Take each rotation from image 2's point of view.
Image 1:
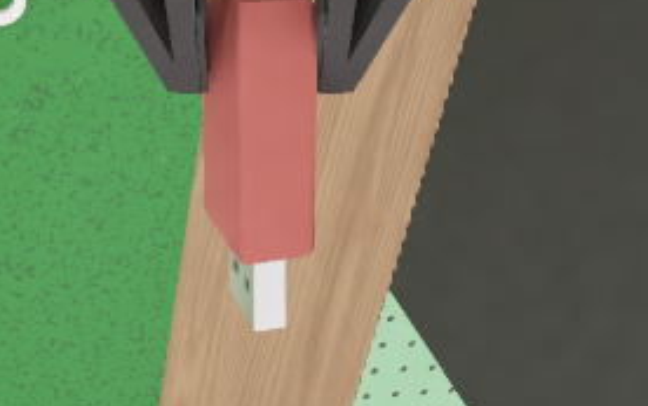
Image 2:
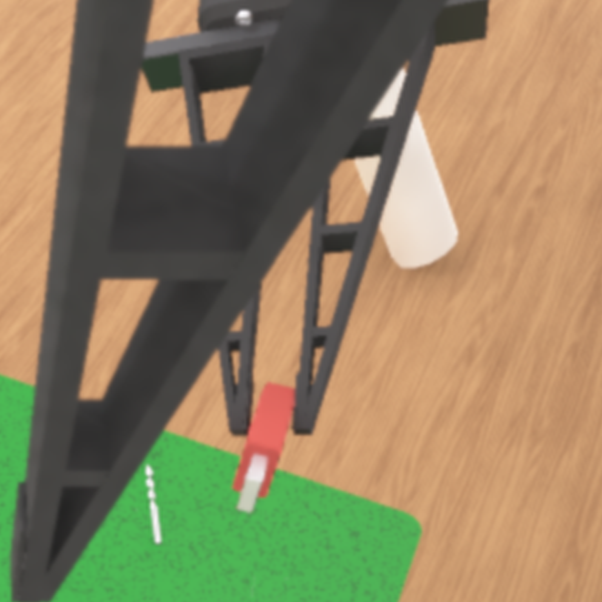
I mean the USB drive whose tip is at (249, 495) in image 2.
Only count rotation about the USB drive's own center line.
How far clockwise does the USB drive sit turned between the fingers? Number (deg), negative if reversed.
18
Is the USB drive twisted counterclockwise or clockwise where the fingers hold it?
clockwise
